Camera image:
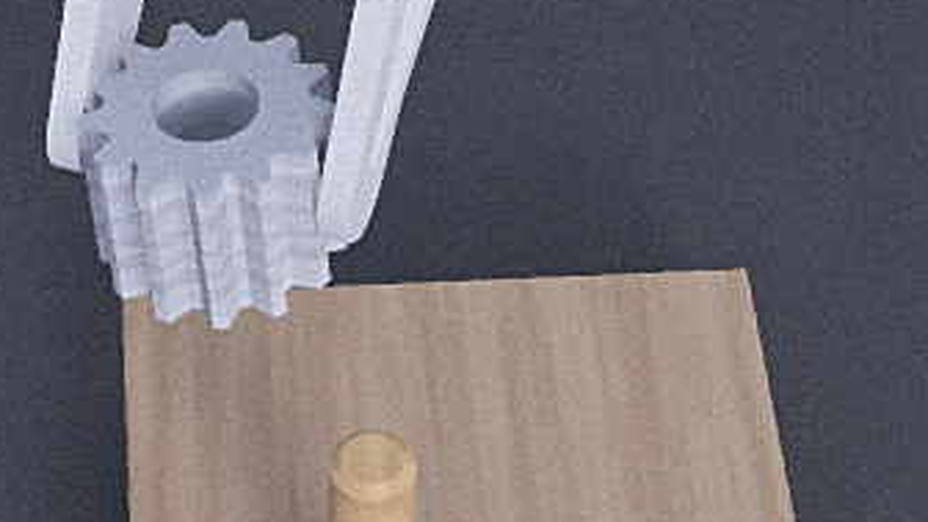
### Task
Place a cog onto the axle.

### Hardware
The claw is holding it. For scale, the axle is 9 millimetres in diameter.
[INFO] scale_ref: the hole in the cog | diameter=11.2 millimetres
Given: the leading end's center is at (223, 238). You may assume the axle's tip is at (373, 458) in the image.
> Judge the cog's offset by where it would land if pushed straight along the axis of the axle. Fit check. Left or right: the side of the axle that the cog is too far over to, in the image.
Left

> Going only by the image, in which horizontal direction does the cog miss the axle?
Leftward

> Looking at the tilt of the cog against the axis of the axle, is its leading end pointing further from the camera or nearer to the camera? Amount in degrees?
nearer, 5 degrees

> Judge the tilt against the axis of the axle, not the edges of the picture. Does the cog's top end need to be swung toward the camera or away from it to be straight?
The top end needs to be swung toward the camera.

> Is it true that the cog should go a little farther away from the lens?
No

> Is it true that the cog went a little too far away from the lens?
Yes

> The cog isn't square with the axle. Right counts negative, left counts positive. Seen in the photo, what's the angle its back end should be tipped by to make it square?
-5°
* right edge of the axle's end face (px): (404, 458)
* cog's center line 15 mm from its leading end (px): (209, 135)
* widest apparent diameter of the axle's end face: 63 px
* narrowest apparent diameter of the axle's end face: 51 px
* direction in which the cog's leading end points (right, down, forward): [0.08, 0.67, 0.73]
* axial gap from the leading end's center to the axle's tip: 1.7 mm
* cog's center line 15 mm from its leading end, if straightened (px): (221, 143)
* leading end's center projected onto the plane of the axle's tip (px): (223, 249)
